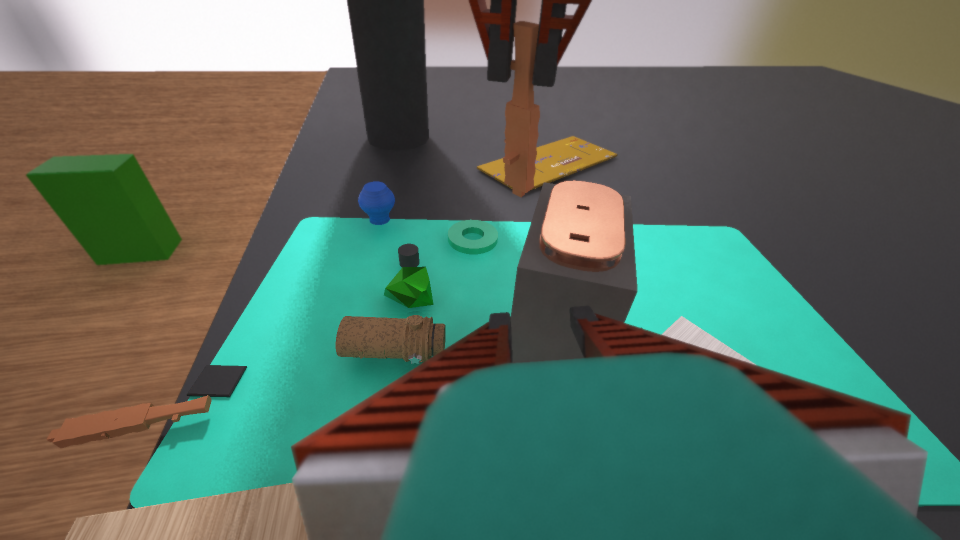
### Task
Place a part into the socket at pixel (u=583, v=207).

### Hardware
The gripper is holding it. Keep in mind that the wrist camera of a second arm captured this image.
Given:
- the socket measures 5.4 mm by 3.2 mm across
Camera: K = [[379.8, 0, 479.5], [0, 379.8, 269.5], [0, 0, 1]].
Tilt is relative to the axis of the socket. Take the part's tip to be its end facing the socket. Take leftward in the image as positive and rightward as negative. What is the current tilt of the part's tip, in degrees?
-3°

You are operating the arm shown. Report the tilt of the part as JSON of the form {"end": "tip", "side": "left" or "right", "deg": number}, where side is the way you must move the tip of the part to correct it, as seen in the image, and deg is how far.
{"end": "tip", "side": "left", "deg": 3}

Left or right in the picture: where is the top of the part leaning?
Left

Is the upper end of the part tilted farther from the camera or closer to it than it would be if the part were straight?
closer

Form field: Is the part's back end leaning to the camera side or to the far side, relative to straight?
The back end leans 8° to the camera side.

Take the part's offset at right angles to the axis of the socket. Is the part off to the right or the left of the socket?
It's off to the left.
